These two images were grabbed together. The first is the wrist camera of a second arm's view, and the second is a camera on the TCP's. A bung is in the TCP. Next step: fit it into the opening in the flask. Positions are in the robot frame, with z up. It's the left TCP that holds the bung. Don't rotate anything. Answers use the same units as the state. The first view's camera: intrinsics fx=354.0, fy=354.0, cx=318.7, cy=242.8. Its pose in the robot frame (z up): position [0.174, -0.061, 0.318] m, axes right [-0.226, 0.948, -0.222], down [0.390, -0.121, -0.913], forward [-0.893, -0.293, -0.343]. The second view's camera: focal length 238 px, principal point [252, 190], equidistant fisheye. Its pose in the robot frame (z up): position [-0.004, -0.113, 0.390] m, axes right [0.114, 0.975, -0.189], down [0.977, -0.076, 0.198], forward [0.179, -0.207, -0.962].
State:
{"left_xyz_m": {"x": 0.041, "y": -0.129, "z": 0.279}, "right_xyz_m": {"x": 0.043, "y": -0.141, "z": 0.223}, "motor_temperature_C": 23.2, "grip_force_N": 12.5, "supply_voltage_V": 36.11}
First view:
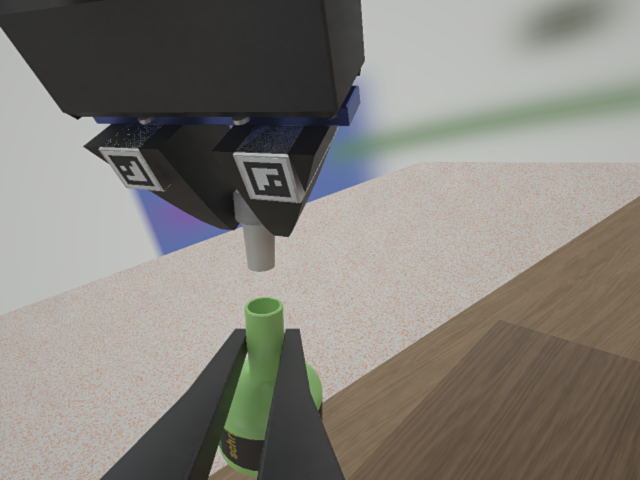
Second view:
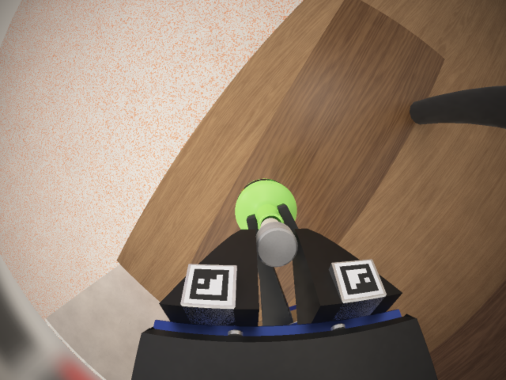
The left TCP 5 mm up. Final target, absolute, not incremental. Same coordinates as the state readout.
{"x": 0.041, "y": -0.129, "z": 0.284}
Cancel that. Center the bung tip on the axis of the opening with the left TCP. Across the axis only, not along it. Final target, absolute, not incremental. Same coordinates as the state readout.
{"x": 0.045, "y": -0.127, "z": 0.279}
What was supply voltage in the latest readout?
36.11 V
